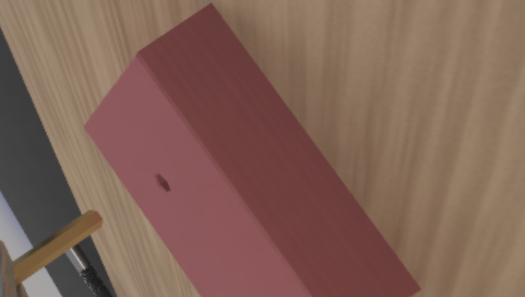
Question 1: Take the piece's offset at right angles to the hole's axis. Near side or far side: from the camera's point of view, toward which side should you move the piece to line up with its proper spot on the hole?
Far side

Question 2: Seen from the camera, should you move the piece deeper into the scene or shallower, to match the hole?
Deeper

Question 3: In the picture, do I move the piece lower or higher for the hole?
Move it lower in the picture.

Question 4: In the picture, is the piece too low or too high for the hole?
It's too high in the picture.

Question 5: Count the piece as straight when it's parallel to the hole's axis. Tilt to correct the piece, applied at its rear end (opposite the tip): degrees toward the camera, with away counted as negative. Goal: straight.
-18°
